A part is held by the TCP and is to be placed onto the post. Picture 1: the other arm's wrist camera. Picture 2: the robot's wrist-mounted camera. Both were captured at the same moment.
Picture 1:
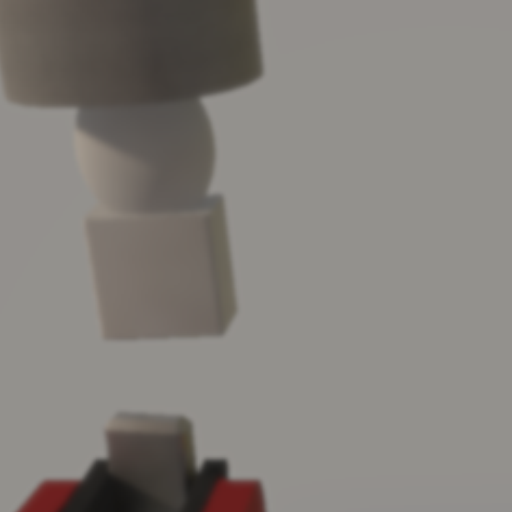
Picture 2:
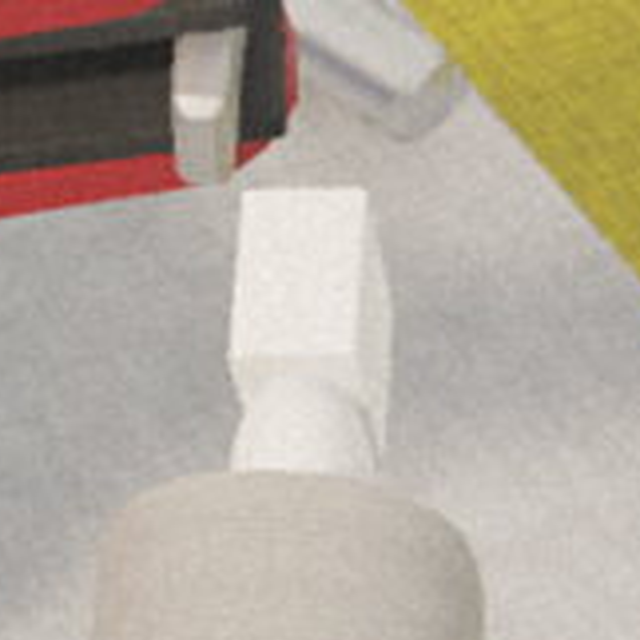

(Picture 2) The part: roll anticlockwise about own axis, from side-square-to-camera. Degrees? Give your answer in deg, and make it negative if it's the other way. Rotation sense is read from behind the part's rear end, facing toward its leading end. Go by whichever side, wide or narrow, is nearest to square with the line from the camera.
11
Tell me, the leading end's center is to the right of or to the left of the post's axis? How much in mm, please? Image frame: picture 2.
right, 8 mm
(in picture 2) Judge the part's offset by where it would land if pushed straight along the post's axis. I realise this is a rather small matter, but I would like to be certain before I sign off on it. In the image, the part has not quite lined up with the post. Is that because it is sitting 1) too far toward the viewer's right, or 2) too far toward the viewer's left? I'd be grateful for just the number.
1
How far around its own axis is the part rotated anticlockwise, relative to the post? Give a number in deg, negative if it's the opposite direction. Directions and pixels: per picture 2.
8
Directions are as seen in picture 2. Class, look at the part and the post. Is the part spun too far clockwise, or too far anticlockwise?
anticlockwise
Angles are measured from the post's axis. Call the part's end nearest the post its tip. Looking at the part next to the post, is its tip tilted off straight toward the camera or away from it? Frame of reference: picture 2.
Its tip is tilted off away from the camera.
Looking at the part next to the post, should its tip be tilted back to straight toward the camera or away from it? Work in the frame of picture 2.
Its tip should be tilted back toward the camera.
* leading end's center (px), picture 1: [171, 326]
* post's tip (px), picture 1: [147, 416]
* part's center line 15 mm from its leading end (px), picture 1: [149, 174]
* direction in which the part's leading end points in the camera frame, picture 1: [0.06, 0.90, 0.44]
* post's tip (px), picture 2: [201, 150]
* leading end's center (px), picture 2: [319, 251]
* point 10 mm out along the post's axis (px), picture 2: [189, 288]
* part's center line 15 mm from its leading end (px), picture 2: [305, 459]
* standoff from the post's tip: 6 mm
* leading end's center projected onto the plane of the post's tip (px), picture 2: [325, 163]
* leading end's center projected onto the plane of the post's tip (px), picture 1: [177, 388]
